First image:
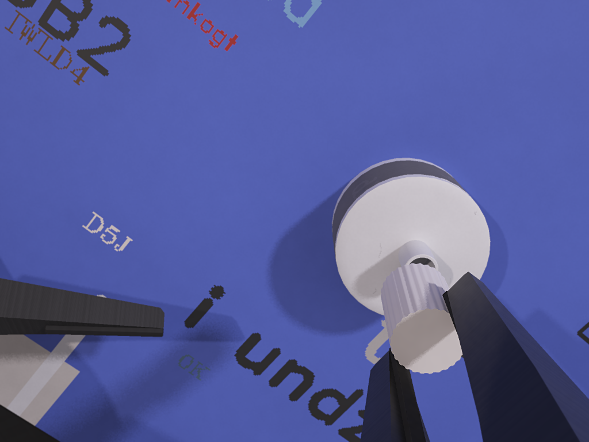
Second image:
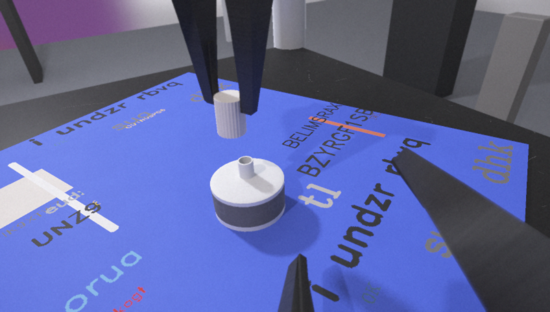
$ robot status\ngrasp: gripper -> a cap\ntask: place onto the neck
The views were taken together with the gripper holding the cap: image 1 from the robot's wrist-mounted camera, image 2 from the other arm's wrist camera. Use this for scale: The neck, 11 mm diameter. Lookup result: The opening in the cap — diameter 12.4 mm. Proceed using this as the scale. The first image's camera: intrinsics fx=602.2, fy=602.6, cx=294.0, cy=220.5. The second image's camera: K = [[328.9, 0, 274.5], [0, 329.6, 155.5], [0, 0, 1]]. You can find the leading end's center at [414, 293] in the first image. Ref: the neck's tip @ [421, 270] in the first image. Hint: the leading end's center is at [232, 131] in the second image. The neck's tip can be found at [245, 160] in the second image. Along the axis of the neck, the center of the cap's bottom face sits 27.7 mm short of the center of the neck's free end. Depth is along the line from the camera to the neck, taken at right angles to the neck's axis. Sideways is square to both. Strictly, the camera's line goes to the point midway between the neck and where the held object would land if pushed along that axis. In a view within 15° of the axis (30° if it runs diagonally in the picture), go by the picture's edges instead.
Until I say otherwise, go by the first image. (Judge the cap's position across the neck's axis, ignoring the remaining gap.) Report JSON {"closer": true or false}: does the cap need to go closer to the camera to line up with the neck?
{"closer": false}
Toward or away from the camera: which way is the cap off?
Toward the camera
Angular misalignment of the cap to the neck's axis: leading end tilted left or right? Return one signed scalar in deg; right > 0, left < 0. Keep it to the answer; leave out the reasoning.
+2
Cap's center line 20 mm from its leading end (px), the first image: [426, 333]
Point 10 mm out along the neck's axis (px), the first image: [427, 284]
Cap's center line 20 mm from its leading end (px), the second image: [229, 101]
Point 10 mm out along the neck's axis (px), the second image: [243, 148]
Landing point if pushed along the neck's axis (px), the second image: [236, 167]
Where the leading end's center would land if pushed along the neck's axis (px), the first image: [398, 253]
